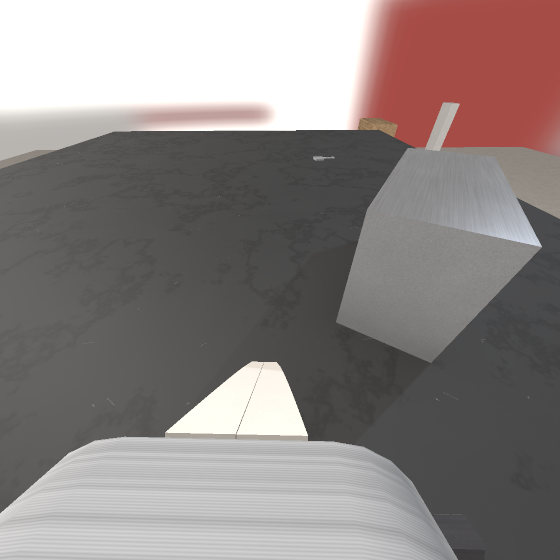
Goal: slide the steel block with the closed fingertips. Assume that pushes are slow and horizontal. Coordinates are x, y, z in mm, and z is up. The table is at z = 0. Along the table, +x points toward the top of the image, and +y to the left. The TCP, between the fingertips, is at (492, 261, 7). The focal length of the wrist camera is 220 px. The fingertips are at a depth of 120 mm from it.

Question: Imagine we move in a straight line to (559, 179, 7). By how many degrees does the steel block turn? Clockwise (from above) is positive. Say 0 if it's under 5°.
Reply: 0
